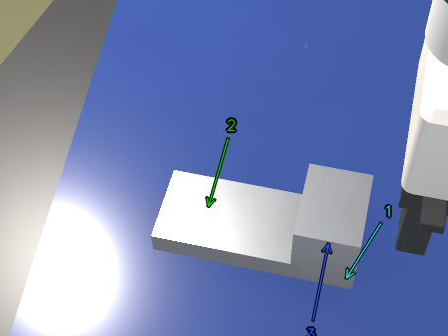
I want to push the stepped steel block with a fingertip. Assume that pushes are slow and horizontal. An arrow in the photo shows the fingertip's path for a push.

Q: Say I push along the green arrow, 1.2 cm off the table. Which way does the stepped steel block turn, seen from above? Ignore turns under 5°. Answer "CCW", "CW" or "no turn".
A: CCW
